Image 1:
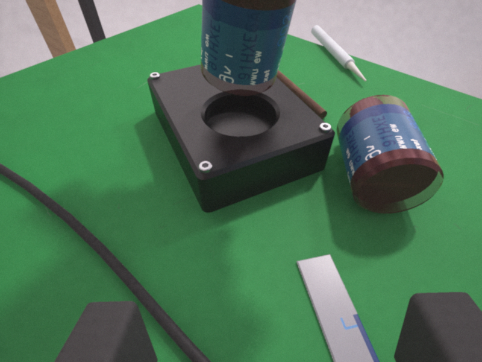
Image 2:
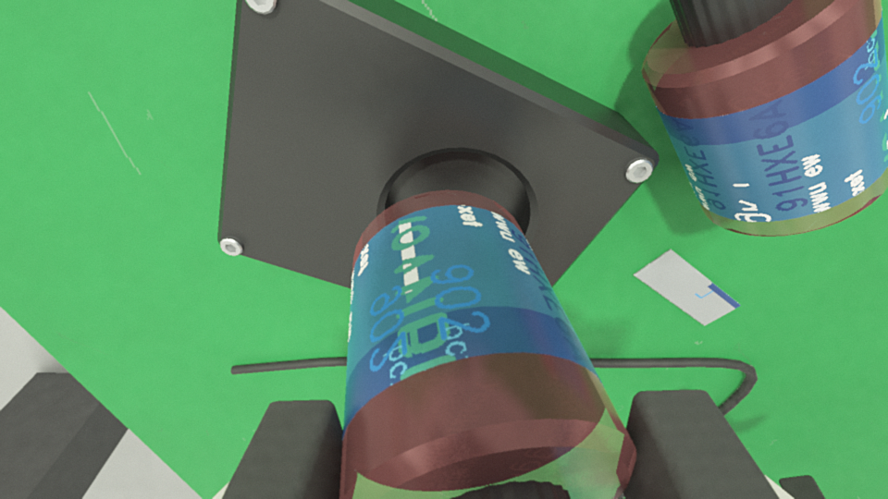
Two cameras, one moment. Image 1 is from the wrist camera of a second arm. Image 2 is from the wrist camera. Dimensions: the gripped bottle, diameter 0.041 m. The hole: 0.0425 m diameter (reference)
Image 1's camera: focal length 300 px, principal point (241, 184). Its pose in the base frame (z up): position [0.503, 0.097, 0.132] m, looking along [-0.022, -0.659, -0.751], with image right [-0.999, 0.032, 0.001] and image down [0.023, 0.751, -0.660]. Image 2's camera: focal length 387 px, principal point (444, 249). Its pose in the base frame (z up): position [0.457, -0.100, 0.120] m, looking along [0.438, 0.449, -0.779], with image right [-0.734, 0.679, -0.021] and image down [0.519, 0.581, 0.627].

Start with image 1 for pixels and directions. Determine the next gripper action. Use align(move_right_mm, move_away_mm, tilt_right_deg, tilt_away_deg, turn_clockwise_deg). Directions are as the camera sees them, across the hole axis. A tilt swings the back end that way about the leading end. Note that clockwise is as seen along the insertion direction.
align(1.1, -5.3, -8, 6, 0)
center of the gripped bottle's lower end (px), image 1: (238, 73)
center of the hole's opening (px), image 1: (240, 110)
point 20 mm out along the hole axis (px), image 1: (240, 79)
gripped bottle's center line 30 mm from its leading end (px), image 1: (246, 17)
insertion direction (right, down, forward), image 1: [0.00, 0.66, 0.75]
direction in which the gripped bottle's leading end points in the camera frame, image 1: [-0.13, 0.57, 0.81]
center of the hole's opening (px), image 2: (457, 223)
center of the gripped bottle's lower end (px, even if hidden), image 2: (440, 260)
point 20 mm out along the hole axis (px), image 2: (457, 269)
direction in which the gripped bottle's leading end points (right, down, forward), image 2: [-0.15, -0.61, 0.78]
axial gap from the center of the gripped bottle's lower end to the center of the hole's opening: 20.3 mm
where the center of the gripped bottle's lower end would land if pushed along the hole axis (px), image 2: (442, 213)
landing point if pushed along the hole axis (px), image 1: (238, 105)
